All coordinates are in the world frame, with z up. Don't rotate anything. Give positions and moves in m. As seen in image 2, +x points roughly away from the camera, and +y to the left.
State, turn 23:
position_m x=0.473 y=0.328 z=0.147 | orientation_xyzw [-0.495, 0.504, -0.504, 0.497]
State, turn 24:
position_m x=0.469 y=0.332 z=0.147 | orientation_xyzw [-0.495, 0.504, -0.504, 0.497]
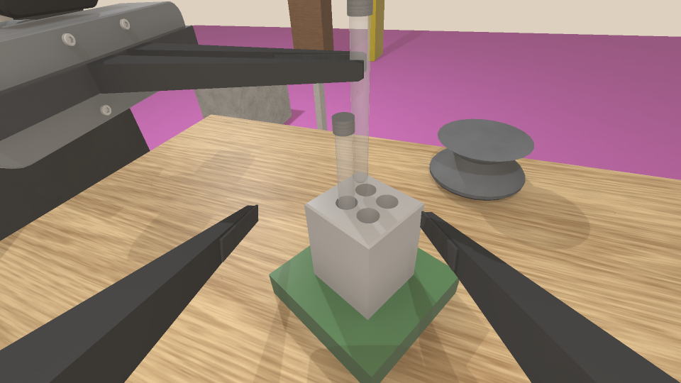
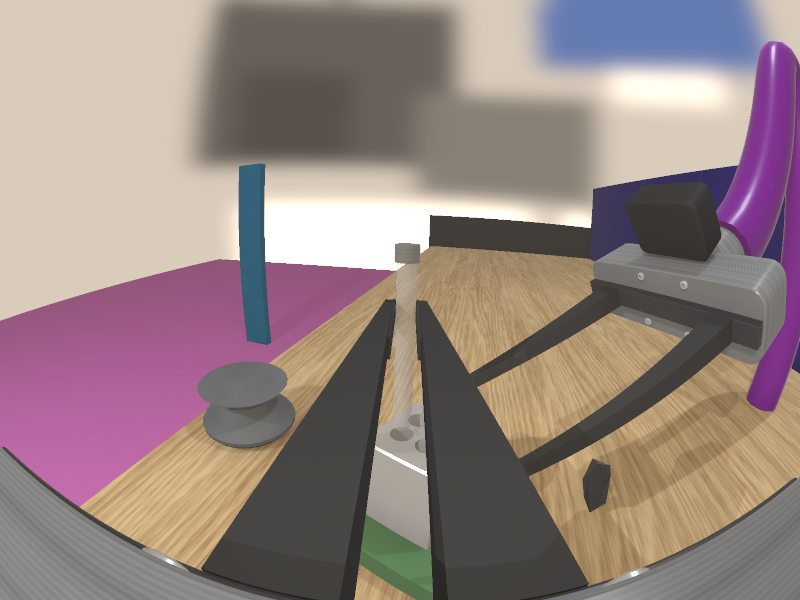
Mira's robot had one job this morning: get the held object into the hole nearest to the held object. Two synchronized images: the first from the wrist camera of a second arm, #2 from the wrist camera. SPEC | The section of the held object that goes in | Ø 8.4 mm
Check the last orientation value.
[-0.495, 0.504, -0.504, 0.497]

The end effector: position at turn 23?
x=0.473 y=0.328 z=0.147

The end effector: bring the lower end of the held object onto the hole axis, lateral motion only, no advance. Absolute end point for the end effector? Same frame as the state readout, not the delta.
x=0.472 y=0.332 z=0.147
